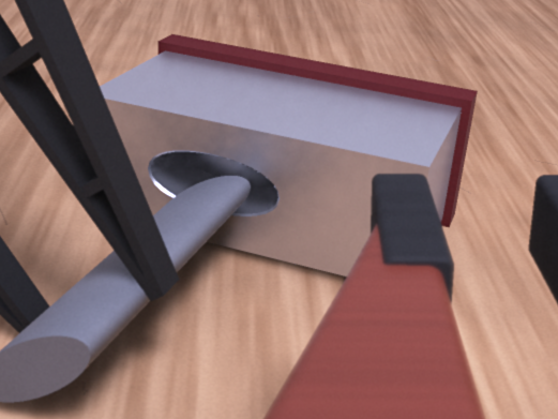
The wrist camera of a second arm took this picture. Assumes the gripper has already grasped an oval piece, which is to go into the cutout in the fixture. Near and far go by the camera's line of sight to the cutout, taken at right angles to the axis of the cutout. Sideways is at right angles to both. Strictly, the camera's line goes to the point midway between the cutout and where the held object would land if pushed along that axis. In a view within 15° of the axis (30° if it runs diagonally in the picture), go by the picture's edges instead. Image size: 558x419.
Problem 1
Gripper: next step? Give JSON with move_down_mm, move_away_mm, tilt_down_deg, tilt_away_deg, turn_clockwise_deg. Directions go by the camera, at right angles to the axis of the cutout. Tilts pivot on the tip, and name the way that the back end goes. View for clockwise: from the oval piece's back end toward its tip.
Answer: {"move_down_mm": -2.6, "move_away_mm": -6.3, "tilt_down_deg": 0, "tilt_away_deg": 0, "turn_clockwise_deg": 37}
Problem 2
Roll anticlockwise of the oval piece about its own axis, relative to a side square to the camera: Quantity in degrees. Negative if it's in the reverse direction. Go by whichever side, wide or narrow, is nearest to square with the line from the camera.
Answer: -14
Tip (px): [202, 205]
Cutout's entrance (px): [212, 183]
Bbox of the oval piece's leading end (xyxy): [158, 175, 250, 232]
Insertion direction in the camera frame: [0.31, -0.44, 0.84]
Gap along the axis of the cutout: 2.1 mm
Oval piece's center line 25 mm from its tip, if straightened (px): [161, 244]
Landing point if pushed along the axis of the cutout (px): [205, 202]
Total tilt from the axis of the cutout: 0 degrees
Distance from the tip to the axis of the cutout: 6.8 mm
